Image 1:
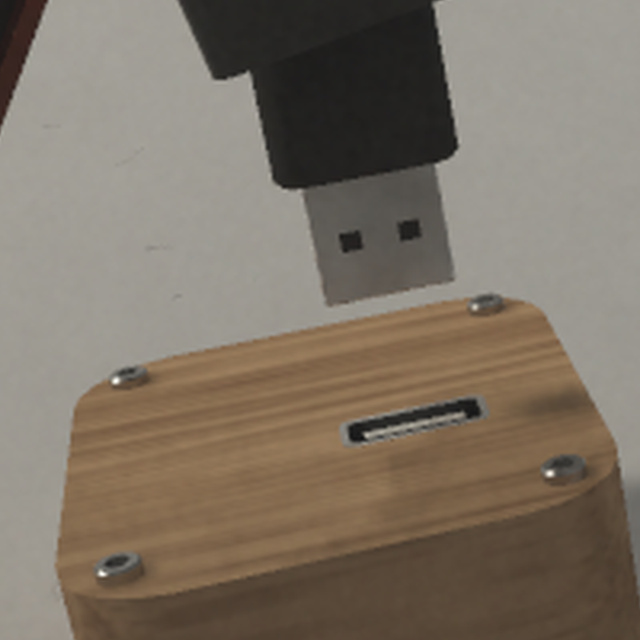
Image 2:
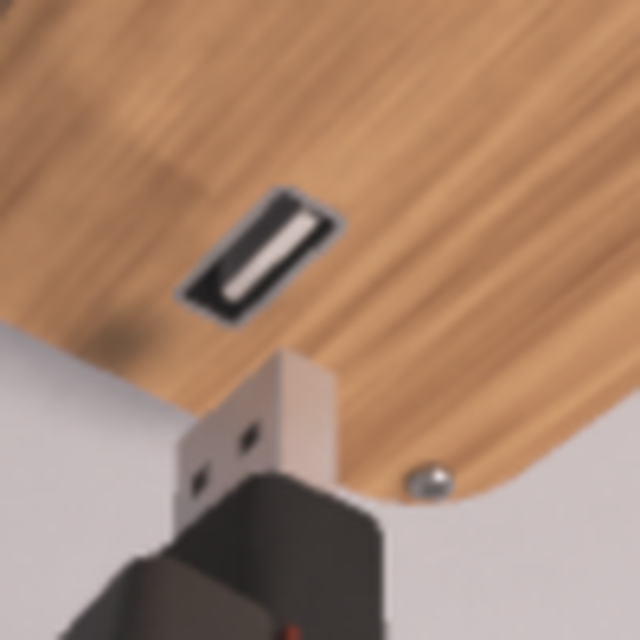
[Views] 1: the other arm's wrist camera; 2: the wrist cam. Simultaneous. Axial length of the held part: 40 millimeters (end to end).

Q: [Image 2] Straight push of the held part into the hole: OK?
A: Yes. It's lined up and straight, so guide it straight in.
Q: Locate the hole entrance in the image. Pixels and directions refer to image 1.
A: x=414, y=420
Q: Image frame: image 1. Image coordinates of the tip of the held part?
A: x=389, y=287
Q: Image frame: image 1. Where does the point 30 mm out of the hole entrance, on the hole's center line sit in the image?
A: x=356, y=114
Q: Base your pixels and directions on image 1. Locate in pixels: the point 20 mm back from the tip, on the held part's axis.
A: x=348, y=76
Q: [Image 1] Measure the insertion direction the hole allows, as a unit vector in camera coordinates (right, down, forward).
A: [0.12, 0.93, 0.34]
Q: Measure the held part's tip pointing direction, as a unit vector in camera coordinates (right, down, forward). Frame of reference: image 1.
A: [0.13, 0.93, 0.33]
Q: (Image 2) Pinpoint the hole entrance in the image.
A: x=257, y=260
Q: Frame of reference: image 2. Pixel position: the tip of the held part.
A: x=253, y=406
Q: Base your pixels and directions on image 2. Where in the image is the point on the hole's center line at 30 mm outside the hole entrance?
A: x=249, y=612
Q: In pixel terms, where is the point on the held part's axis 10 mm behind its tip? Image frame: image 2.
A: x=251, y=527
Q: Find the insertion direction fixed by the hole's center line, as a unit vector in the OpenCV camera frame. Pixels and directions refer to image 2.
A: [0.02, -0.85, 0.52]
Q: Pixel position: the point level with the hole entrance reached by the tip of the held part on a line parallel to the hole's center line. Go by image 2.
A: x=257, y=259
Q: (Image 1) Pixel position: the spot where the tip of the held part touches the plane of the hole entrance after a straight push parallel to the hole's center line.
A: x=414, y=420
